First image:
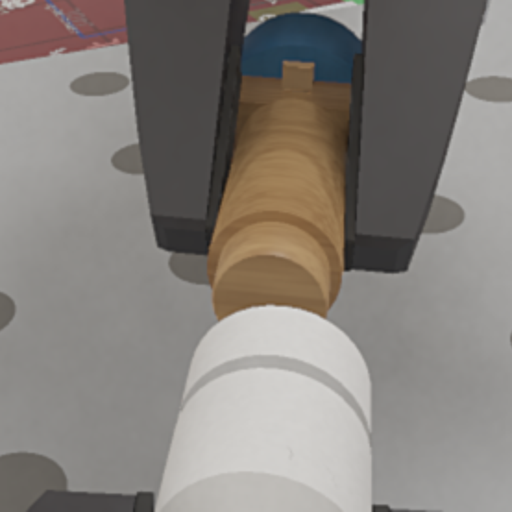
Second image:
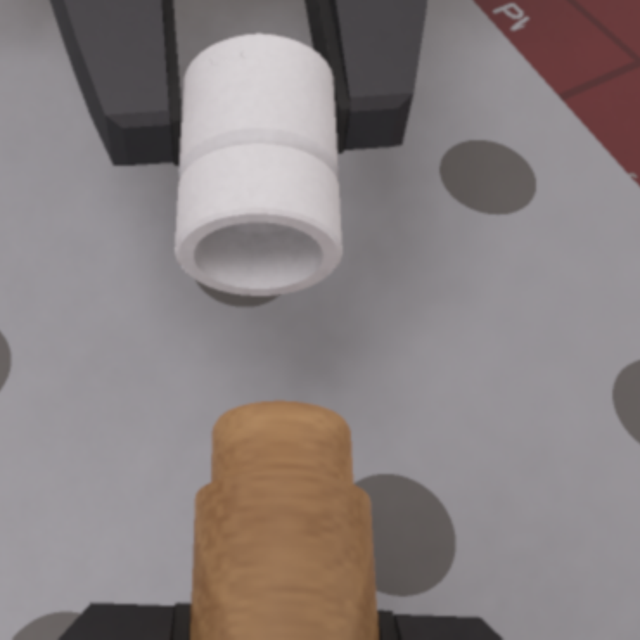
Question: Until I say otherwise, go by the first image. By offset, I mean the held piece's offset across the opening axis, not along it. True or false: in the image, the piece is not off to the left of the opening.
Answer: False
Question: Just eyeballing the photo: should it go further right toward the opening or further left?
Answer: It should go further right.
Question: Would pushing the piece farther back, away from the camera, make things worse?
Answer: Yes
